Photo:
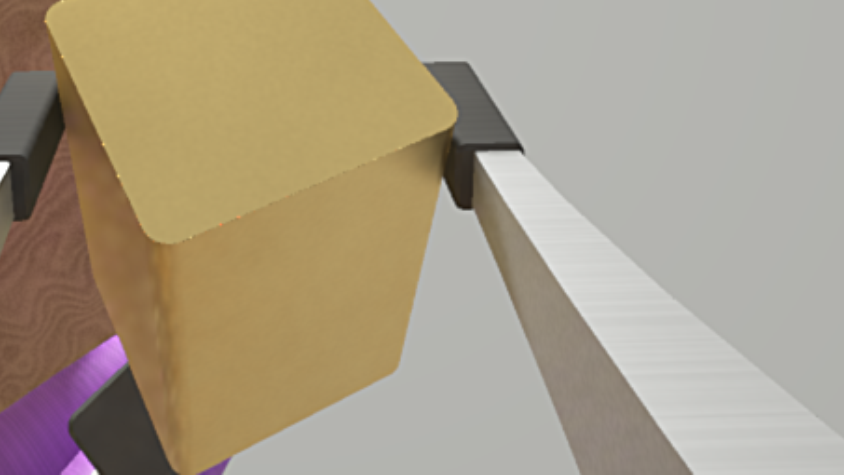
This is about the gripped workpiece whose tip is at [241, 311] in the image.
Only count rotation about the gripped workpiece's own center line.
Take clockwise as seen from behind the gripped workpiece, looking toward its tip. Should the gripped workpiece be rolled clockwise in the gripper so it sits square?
Yes
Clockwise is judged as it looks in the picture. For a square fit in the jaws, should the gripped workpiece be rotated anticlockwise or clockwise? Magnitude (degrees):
Clockwise, 25.0°
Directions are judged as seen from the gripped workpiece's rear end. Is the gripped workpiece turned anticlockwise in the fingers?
Yes
